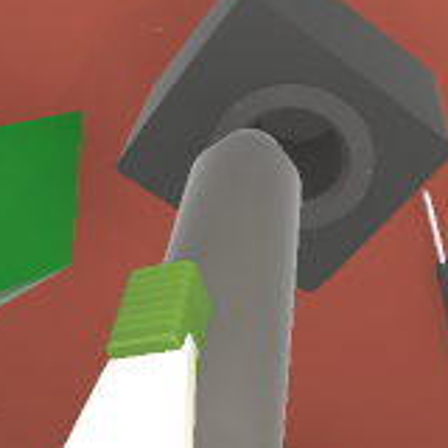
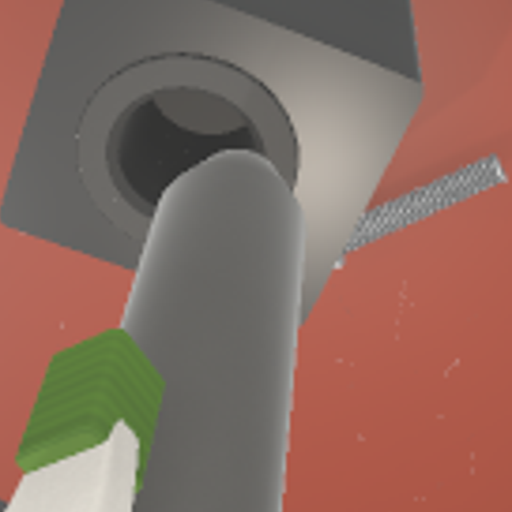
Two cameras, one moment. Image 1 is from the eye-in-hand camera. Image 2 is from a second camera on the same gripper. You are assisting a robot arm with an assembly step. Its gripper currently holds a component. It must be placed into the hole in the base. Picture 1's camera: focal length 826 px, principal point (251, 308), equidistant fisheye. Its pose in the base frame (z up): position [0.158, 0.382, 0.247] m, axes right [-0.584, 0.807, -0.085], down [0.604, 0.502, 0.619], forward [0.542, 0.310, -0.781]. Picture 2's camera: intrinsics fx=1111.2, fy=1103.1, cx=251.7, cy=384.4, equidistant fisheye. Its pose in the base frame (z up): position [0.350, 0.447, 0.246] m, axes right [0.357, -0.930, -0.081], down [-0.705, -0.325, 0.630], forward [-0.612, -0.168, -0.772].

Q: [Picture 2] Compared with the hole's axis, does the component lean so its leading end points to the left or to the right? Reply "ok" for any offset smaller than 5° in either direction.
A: ok

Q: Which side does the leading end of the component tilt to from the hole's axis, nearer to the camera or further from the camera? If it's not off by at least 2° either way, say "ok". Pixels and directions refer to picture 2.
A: ok

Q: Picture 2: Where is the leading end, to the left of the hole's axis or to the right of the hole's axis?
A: right

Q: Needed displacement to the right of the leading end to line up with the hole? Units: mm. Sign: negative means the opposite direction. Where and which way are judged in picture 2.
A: -11.2
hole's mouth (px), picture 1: (291, 161)
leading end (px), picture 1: (250, 156)
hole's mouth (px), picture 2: (185, 159)
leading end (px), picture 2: (238, 185)
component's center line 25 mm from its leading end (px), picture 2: (225, 254)
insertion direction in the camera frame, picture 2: [0.08, -0.63, 0.77]
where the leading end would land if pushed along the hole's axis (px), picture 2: (241, 169)
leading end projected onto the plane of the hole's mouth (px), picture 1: (252, 144)

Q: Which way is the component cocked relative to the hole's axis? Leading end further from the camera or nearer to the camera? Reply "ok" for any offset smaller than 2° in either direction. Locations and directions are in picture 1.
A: ok

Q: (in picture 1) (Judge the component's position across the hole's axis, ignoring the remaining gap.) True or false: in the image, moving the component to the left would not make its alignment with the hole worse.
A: False

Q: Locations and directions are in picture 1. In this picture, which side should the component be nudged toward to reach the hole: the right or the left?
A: It should be nudged toward the right.
